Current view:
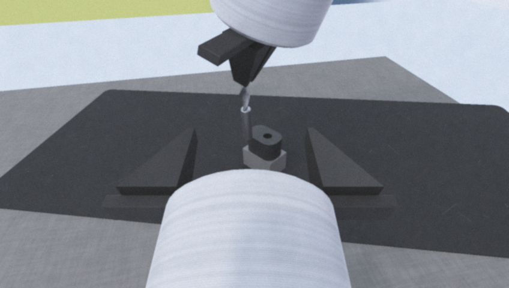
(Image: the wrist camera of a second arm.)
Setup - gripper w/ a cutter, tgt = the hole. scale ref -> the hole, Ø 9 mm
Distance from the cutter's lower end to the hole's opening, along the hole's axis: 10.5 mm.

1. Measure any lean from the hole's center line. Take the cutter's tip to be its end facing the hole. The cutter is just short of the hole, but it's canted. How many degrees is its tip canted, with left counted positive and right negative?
-2°
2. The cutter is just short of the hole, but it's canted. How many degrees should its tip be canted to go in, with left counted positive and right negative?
+2°
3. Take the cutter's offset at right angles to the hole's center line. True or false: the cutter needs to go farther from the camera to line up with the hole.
True
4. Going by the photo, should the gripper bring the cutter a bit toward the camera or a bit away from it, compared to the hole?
A bit away from the camera, 16.6 mm.
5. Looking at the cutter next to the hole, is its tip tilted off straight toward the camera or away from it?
Its tip is tilted off away from the camera.
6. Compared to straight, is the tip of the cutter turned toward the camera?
No
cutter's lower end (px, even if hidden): [248, 137]
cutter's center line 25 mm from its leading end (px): [246, 117]
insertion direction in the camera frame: [0.02, 0.78, 0.62]
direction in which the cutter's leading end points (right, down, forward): [0.05, 0.68, 0.73]
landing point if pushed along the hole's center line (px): [248, 146]
